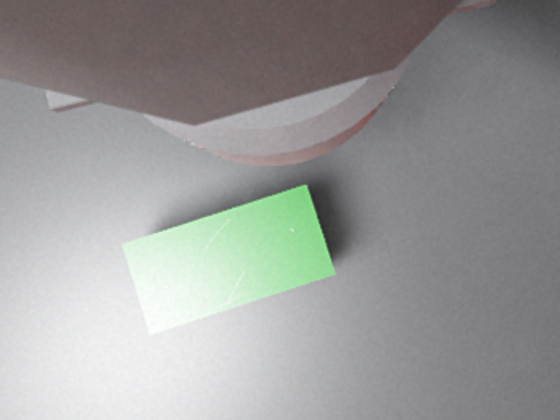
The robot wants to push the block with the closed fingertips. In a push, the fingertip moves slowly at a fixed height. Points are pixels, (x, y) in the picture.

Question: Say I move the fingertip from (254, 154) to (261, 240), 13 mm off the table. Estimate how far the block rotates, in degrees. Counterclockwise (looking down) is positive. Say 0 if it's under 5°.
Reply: -19
